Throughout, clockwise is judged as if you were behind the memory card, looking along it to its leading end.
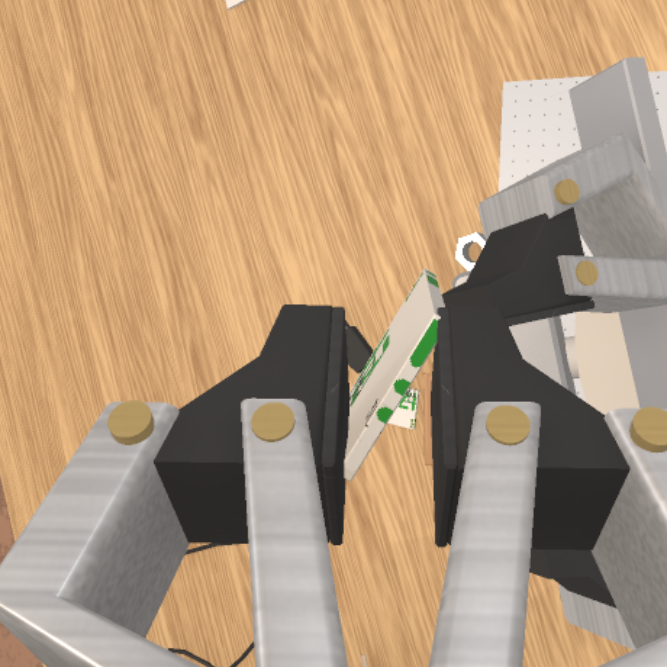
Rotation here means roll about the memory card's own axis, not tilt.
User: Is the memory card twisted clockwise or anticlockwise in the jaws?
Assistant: clockwise
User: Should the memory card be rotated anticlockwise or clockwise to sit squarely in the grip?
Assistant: anticlockwise
